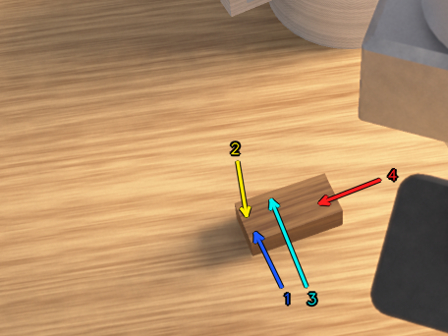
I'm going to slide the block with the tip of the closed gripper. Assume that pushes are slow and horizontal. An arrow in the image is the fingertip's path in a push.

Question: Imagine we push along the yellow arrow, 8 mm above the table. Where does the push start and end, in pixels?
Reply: From (237, 161) to (246, 215)

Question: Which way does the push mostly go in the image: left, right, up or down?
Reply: down

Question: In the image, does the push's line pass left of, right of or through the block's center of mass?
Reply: Left of it

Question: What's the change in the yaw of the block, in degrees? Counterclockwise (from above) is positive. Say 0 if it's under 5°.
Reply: 27
